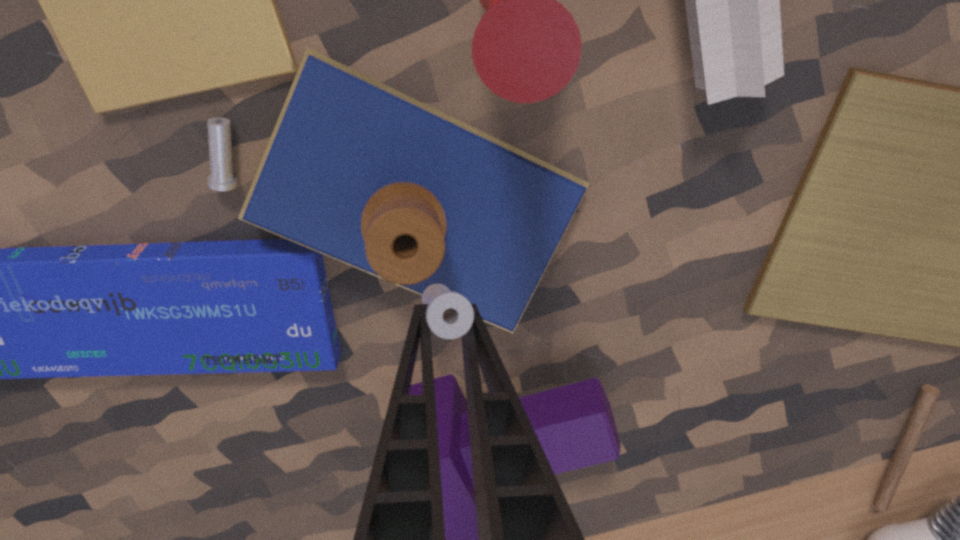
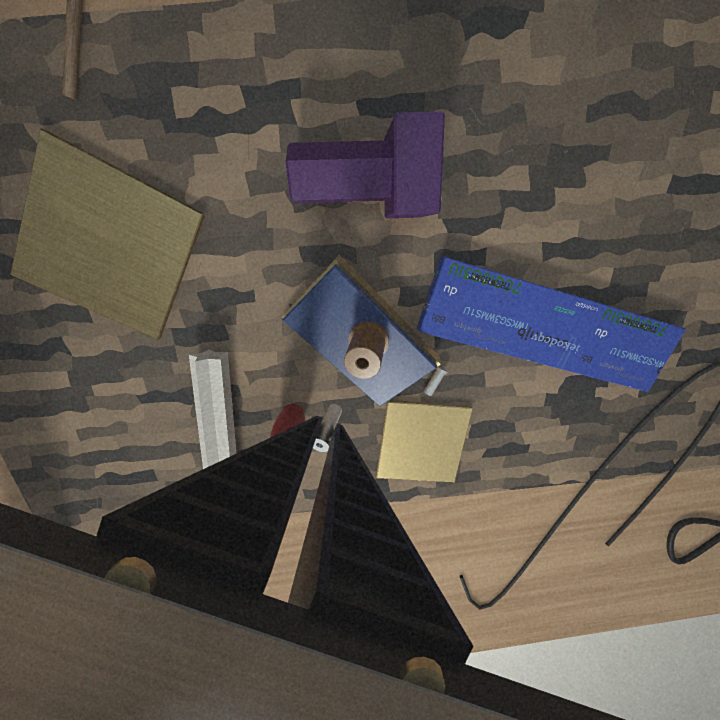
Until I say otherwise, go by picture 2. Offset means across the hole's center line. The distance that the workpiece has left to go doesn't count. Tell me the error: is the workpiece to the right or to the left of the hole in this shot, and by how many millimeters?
To the left, 5.7 millimeters
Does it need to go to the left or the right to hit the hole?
right
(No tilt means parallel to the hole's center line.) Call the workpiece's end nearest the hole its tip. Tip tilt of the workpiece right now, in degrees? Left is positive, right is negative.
-4.4°
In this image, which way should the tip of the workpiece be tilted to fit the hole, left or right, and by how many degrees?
Left, 4.4 degrees
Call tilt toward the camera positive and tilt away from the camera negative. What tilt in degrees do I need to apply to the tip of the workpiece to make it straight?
-9.5°
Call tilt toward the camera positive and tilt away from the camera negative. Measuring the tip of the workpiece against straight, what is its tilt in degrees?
+9.5°
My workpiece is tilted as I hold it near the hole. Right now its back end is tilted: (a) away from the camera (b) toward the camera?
a
